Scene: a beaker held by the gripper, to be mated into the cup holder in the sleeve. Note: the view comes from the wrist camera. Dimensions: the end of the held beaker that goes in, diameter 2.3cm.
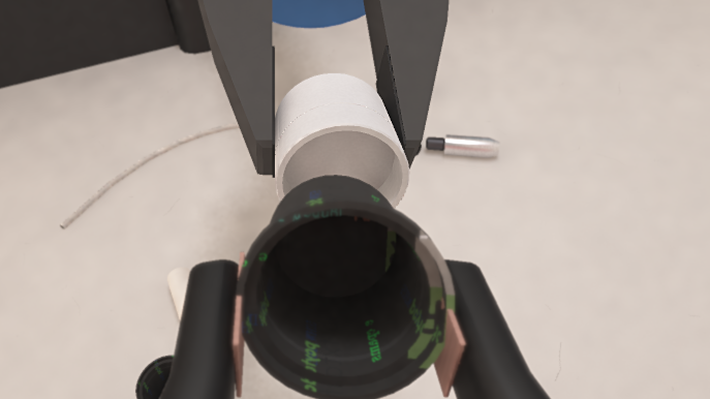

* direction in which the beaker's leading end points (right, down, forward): [0.07, -0.17, 0.98]
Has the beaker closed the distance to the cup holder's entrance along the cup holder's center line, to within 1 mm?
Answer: no
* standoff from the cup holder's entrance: 33.6 mm
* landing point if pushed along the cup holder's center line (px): x=318, y=139
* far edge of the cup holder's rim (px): x=349, y=227
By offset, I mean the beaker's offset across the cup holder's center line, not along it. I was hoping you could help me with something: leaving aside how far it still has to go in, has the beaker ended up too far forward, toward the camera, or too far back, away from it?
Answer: forward
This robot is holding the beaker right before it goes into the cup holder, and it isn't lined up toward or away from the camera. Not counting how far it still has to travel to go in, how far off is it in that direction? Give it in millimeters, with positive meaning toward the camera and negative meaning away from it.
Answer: +13.4 mm
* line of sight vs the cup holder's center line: 37 deg
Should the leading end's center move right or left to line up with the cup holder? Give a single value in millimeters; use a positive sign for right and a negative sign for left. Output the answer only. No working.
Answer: 3.7
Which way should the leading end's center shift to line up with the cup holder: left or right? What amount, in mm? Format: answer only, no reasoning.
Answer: right, 3.7 mm
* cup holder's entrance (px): x=342, y=182
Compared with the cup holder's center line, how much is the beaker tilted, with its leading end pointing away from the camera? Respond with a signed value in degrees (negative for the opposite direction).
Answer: 22
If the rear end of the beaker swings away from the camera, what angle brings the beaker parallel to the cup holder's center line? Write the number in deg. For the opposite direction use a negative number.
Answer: 22
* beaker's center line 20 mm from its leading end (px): x=341, y=292
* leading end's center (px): x=334, y=238
